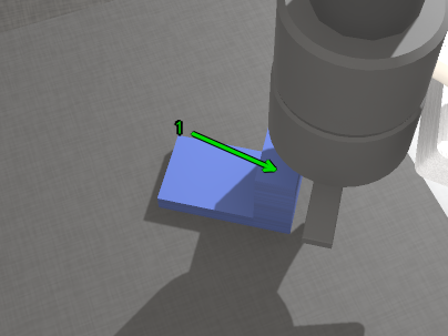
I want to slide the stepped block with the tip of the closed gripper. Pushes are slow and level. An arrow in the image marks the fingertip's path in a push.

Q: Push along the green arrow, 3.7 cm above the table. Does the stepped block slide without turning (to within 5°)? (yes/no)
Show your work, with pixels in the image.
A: The push goes from (193, 133) to (274, 169).
In the image, it goes mostly right.
The center of mass is at (257, 176). Projected to the push's height, it's at (258, 161).
The push's line passes through the center of mass.
Pushing right, through the center of mass, slides it with almost no turn.
Answer: yes
